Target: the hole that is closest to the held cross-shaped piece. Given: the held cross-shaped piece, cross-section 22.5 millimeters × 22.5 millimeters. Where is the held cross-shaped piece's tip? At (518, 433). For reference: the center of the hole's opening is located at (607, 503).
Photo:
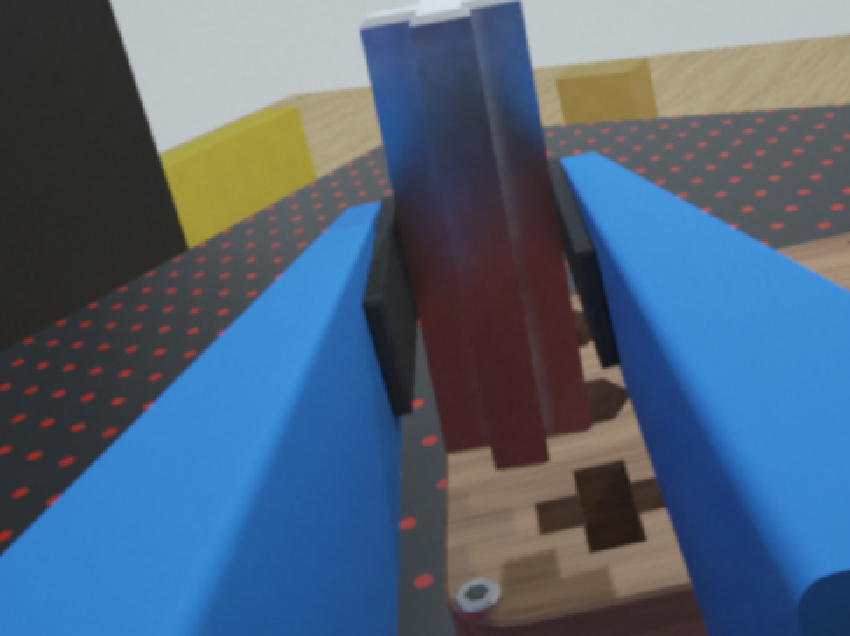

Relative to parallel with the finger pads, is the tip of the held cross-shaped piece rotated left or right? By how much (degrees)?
3° left
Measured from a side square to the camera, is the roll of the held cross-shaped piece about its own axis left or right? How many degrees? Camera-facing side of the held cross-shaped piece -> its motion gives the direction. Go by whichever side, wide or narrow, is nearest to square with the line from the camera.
1° left
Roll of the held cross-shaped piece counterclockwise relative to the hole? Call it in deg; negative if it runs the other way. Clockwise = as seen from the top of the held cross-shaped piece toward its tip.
1
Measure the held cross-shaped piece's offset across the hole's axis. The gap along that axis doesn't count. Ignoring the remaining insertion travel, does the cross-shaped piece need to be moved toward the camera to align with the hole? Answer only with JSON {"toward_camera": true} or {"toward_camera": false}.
{"toward_camera": false}
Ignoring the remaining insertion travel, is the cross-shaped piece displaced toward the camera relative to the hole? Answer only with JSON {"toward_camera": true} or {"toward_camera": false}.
{"toward_camera": true}
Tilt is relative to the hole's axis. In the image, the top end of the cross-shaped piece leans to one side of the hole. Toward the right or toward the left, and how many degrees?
Toward the right, 3°
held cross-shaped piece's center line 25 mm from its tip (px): (491, 285)
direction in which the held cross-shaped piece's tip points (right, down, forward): [0.17, 0.95, 0.24]
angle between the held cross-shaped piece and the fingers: 90°
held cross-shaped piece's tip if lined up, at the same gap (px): (586, 410)
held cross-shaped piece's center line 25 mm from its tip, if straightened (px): (482, 287)
